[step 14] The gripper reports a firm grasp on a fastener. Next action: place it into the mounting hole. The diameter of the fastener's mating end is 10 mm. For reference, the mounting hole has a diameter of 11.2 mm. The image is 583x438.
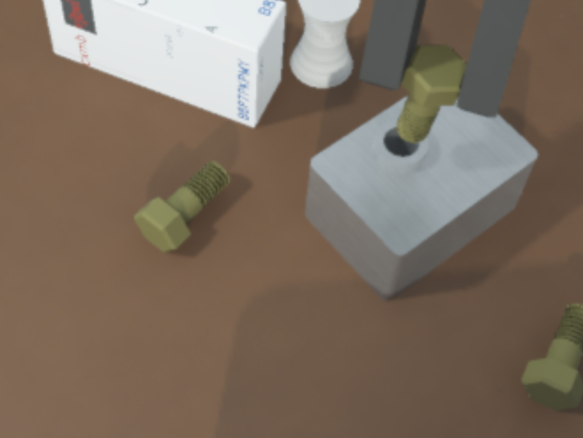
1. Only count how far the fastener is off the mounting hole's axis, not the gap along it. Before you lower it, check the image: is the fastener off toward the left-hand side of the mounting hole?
No
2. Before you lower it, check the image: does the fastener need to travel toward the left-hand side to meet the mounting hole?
Yes
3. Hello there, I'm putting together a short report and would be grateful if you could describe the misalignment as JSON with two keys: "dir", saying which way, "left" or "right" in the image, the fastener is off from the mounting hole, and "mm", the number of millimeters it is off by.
{"dir": "right", "mm": 2.2}
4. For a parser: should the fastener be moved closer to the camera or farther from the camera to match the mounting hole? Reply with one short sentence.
It should be moved farther from the camera.
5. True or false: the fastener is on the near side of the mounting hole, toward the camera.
True
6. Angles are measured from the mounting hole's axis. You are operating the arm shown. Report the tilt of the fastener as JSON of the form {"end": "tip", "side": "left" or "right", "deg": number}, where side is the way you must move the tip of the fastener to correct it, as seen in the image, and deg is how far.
{"end": "tip", "side": "right", "deg": 6}
